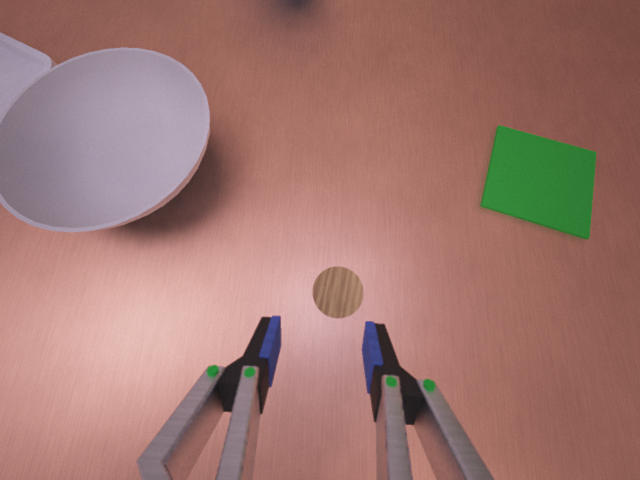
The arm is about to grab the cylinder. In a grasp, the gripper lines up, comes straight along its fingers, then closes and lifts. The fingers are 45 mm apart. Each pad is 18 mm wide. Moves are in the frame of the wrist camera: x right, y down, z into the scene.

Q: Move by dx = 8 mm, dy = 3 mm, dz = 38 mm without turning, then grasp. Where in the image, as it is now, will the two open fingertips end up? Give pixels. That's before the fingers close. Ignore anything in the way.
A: (300, 316) and (365, 320)

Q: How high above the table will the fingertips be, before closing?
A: 11 mm

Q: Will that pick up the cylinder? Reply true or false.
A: false

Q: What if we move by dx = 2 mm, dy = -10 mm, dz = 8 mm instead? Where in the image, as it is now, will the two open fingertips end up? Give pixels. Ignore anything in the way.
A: (287, 308) and (364, 312)

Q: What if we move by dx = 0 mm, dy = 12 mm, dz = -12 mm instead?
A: (278, 361) and (367, 367)
